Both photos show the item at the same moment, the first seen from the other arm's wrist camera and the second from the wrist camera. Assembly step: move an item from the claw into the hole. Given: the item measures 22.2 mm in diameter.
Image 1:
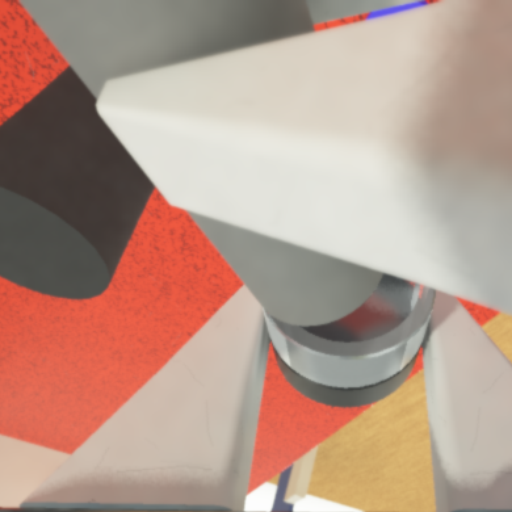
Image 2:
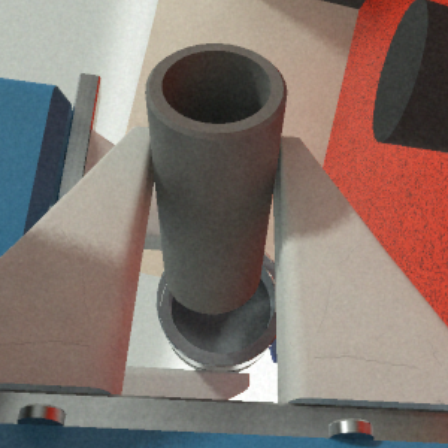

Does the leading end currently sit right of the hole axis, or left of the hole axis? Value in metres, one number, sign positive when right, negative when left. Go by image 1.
-0.005
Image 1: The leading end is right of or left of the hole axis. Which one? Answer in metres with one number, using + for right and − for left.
-0.005
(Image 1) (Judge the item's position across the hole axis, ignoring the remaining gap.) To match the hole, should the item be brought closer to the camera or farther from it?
Farther
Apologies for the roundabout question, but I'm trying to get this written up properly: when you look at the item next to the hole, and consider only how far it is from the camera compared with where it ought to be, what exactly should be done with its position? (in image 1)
Move it farther from the camera
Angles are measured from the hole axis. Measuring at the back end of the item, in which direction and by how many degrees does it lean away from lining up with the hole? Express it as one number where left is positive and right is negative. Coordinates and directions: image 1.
+15.8°
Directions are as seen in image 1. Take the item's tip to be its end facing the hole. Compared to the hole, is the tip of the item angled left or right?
Right.
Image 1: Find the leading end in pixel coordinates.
[318, 265]
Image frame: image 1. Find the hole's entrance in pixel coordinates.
[348, 278]
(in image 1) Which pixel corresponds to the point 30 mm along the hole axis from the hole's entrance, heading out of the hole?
[352, 141]
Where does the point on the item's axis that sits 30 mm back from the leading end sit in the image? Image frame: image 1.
[235, 110]
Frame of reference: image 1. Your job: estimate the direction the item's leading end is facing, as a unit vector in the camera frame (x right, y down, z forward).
[0.22, 0.49, 0.84]
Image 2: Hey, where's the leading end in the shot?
[213, 269]
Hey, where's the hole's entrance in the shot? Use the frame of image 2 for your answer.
[222, 297]
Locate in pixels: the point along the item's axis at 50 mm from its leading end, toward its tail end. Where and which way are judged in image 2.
[216, 113]
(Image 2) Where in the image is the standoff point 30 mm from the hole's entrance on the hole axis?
[225, 264]
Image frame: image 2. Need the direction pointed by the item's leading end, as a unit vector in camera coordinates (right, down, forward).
[-0.04, 0.65, 0.76]
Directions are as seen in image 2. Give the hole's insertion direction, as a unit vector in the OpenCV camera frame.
[-0.04, 0.42, 0.91]
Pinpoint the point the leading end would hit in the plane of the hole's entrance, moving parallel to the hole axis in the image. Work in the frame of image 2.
[212, 276]
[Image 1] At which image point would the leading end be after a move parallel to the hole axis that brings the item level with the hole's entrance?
[319, 289]
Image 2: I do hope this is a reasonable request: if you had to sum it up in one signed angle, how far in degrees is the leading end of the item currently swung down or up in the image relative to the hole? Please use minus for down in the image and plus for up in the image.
-15.8°
